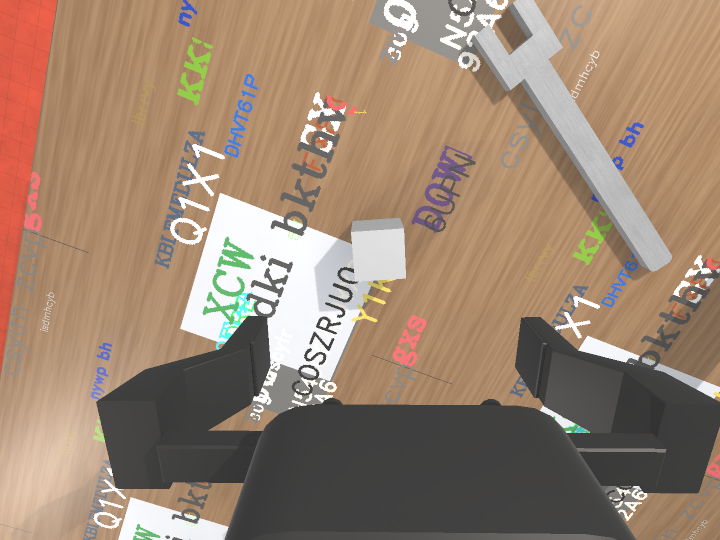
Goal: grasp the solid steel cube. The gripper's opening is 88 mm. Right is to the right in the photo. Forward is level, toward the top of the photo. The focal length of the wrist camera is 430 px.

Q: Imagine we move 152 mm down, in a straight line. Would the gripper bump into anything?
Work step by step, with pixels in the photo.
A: Path of the gripper's tip: [392, 341] to [379, 237]
Height above the table: 141 mm to -11 mm
After 141 mm, a finger hits the table at [447, 227].
Answer: Yes.
